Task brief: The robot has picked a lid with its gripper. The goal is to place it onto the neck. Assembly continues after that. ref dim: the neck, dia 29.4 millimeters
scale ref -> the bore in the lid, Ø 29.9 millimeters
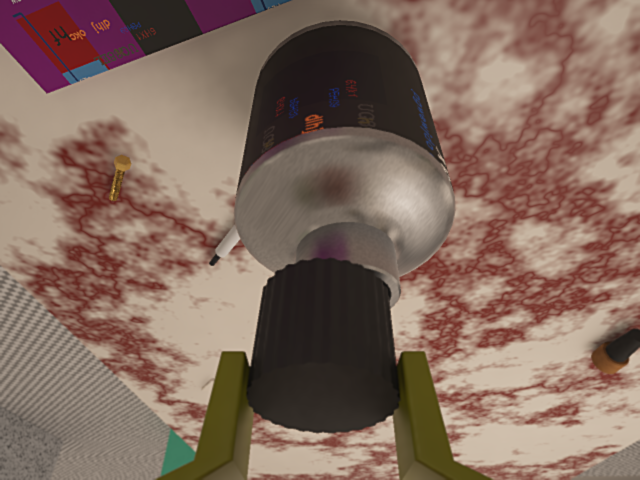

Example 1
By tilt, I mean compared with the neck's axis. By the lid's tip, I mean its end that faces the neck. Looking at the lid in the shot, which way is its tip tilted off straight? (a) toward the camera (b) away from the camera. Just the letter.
b
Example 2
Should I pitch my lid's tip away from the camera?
No.
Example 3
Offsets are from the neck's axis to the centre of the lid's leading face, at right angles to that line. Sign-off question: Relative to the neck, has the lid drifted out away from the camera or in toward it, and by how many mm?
In toward the camera, 3.8 mm
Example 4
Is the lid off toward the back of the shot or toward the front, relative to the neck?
Toward the front
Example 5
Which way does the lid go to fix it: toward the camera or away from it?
Away from the camera, 3.8 mm.
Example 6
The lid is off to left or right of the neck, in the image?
Left
